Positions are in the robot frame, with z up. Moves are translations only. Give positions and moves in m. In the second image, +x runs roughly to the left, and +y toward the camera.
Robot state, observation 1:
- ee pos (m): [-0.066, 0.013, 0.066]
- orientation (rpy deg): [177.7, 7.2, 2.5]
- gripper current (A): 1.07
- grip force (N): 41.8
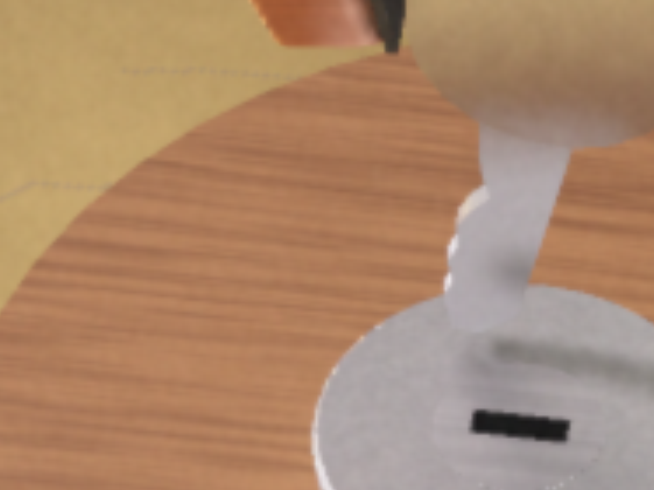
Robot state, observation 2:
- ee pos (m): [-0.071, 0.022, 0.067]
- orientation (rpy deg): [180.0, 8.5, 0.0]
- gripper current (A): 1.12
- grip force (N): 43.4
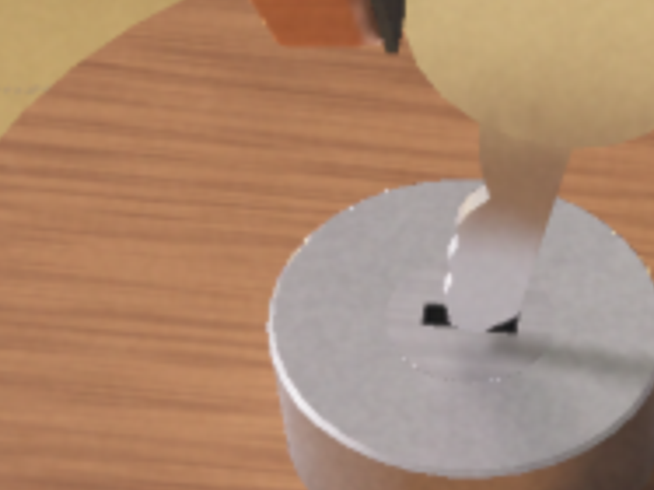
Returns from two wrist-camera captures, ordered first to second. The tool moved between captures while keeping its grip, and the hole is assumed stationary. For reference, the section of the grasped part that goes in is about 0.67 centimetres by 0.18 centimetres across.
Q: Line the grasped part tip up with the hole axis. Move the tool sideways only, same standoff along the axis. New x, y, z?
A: [-0.071, 0.020, 0.067]
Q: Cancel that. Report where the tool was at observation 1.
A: [-0.066, 0.013, 0.066]
